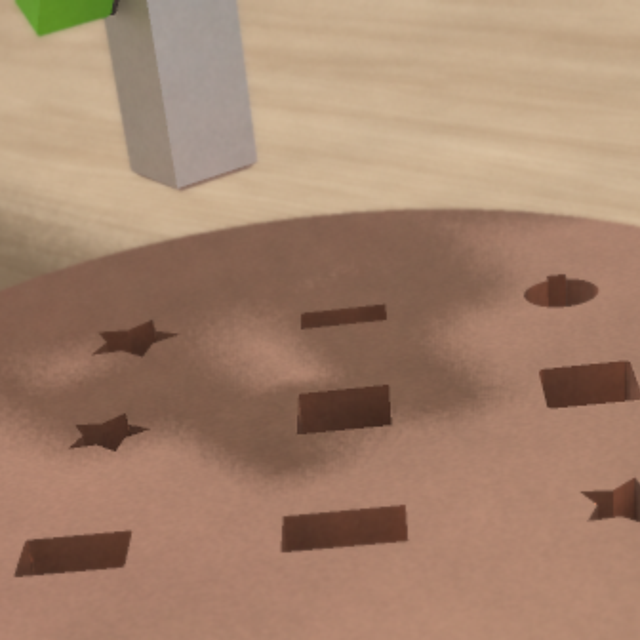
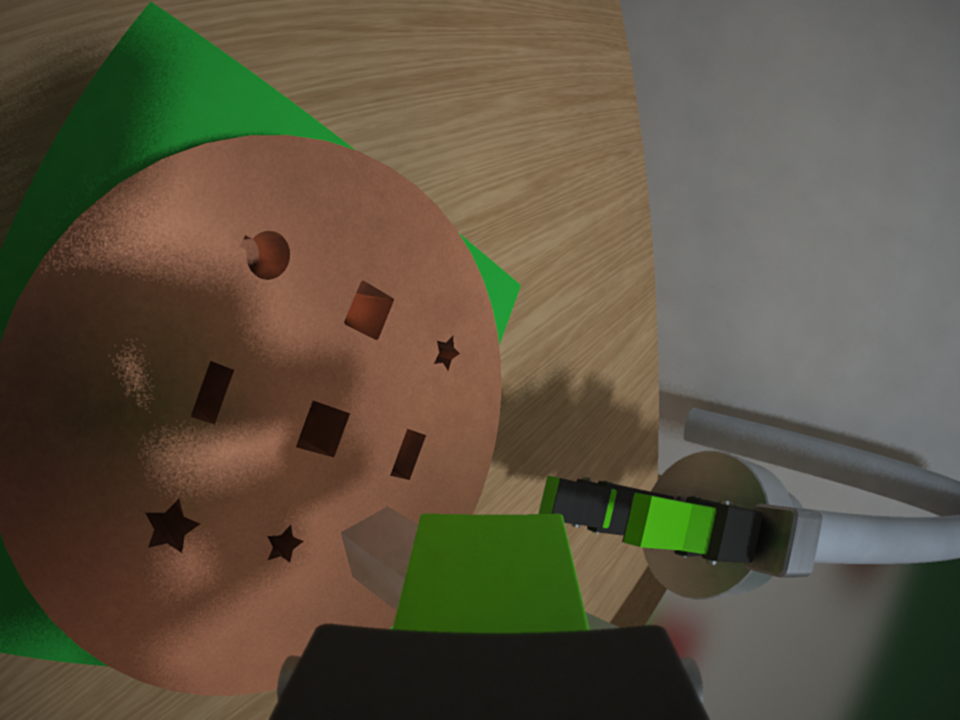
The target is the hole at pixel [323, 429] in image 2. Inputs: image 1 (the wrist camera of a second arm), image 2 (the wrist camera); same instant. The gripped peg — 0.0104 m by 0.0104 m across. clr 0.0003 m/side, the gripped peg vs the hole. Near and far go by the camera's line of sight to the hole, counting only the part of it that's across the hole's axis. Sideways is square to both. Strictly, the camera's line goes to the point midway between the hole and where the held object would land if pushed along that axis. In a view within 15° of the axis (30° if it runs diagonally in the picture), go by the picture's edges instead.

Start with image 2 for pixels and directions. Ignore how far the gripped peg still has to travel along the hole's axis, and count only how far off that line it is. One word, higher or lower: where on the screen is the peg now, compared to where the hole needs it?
lower

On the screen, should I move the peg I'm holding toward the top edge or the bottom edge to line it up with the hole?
top

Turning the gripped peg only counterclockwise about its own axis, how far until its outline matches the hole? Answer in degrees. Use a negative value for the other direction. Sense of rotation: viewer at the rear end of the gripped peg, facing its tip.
-35.8

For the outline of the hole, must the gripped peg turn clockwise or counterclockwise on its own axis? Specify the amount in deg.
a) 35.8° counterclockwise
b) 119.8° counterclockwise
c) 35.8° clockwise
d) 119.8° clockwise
c
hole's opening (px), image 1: (343, 409)
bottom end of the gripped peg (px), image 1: (194, 172)
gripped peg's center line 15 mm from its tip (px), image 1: (172, 30)
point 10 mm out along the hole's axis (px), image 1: (335, 330)
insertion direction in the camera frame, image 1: [0.13, 0.81, 0.58]
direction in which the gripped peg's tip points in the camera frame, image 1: [0.13, 0.81, 0.57]
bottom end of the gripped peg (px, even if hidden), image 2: (367, 540)
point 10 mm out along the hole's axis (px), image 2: (348, 443)
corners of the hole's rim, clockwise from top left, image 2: (312, 400), (350, 413), (334, 457), (295, 447)
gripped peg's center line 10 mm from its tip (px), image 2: (403, 564)
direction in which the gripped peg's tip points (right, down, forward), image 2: [-0.74, -0.17, 0.65]
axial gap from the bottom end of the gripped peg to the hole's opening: 28.7 mm
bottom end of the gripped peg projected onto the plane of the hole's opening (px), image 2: (291, 483)
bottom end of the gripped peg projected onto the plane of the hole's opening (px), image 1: (231, 408)

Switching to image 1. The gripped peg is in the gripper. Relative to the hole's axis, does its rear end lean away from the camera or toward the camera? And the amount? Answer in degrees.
away, 0.2°
